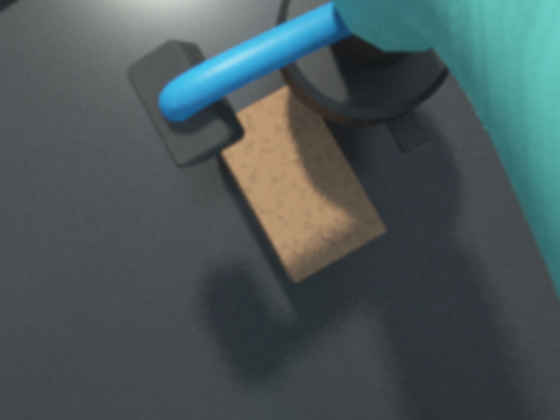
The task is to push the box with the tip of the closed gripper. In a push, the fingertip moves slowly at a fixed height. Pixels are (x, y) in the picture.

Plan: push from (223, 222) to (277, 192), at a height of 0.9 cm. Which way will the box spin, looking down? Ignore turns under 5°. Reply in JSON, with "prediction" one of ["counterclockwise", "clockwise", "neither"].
{"prediction": "neither"}
